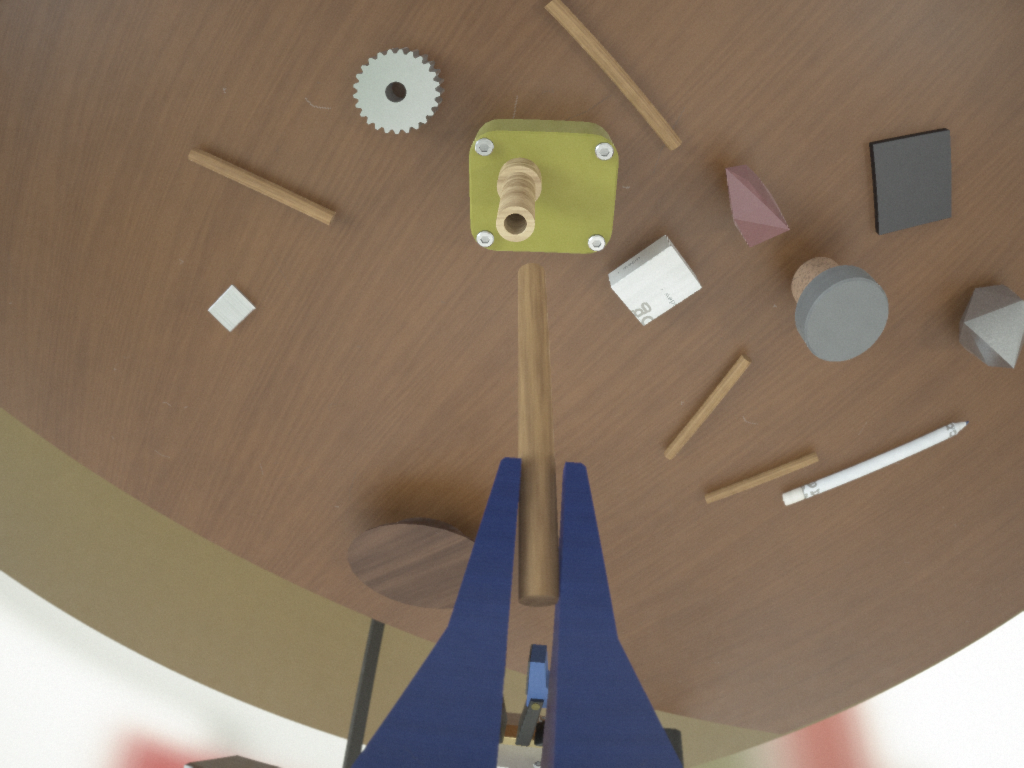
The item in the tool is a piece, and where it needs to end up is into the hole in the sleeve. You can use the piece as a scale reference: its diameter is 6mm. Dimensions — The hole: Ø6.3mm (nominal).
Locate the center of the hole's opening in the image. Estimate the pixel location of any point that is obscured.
(515, 224)
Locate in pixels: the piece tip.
(531, 273)
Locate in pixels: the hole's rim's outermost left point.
(503, 223)
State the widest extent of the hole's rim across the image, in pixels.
23 px
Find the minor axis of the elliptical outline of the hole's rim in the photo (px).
21 px
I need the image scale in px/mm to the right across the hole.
3.6
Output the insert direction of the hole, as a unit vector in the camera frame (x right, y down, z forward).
[0.04, -0.62, 0.79]
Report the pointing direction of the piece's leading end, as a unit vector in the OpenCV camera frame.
[0.01, -0.78, 0.63]
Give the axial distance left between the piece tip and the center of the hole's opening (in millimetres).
35.0 mm
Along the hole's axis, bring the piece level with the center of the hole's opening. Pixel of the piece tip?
(533, 216)
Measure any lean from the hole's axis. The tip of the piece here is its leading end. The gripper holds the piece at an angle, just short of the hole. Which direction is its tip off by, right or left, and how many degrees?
Left, 3 degrees
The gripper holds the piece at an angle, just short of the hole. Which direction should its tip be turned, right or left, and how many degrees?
Right, 3 degrees
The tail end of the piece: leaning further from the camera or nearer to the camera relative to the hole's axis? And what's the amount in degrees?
further, 13 deg
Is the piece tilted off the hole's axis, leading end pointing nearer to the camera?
yes
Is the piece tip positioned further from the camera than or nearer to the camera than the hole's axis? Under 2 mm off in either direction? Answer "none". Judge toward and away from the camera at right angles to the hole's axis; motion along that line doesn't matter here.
nearer
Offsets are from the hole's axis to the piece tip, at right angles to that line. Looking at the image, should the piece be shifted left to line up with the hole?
Yes
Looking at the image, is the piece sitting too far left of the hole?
No
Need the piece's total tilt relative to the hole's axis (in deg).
13 deg
